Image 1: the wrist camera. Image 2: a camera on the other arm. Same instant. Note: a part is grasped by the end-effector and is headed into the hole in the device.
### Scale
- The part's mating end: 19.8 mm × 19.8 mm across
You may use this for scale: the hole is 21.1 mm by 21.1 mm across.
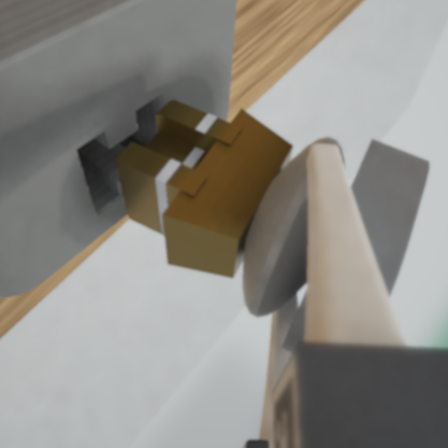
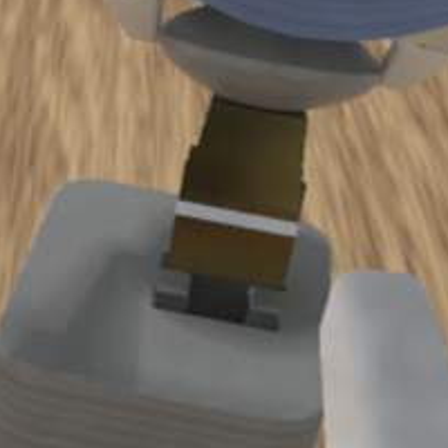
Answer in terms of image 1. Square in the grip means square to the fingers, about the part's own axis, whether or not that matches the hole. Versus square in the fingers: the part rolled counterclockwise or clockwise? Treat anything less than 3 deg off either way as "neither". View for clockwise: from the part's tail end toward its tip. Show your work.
Across its tip, its midline runs from (121, 189) to (171, 131)
Square in the fingers, that would run from (121, 189) to (171, 131)
So it's rolled about 0°
=> neither
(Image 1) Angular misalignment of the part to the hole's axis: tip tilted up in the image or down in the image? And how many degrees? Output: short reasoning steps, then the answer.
Tip at (147, 158)
50 mm back along its center line: (366, 256)
If it were straight, that would be at (341, 303)
The difference has a component of 54.0 px up in the image
At about 5.31 px/mm, that's 54.0 / 5.31 = 10.2 mm
Its tail end leans asin(10.2 / 50) = 12° that way, so its tip points down in the image
=> Down, 12 deg
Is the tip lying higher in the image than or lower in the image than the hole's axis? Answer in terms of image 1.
Higher
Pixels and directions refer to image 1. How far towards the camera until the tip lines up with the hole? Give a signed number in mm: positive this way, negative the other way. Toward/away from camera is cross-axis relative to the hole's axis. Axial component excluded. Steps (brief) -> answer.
Image 1: tip at (147, 158), hole at (128, 156)
Image 2: tip at (226, 265), hole at (220, 288)
Let g be the gap along the axis, d the offset away from image 1's camera, and s the offset downward in image 1
s ≈ -2.1 mm
In image 1 it looks 3.4 mm out along the axis: 0.84 g + 0.55 d + 0.01 s = 3.4
In image 2 it looks 0.0 mm across the axis (right is positive): 0.88 d + 0.48 s = 0.0
Solving: g = 3.3 mm, d = 1.1 mm
=> 1.1
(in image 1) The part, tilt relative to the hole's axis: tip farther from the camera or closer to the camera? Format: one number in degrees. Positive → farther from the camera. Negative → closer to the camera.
-6
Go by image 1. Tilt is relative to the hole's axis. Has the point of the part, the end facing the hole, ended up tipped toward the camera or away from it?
Toward the camera
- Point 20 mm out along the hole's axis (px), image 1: (197, 208)
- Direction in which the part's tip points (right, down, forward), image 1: [-0.90, -0.39, 0.19]
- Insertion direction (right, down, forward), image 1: [-0.78, -0.54, 0.32]
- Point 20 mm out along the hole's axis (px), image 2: (243, 180)
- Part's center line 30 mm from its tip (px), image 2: (262, 86)
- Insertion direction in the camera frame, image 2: [-0.15, 0.78, 0.60]
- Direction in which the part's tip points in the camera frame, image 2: [-0.17, 0.90, 0.40]
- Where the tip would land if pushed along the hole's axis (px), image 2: (222, 281)
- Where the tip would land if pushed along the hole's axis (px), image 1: (137, 151)
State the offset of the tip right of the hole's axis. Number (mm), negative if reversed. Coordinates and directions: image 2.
0.0
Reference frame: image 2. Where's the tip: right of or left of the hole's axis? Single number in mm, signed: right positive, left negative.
0.0
